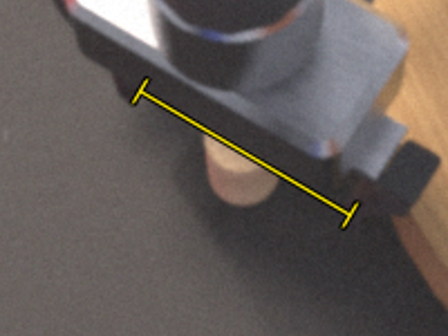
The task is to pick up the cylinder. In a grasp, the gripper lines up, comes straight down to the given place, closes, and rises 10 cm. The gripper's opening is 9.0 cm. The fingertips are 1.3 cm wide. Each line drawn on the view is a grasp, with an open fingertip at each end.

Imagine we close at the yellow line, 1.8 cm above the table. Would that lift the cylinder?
Yes
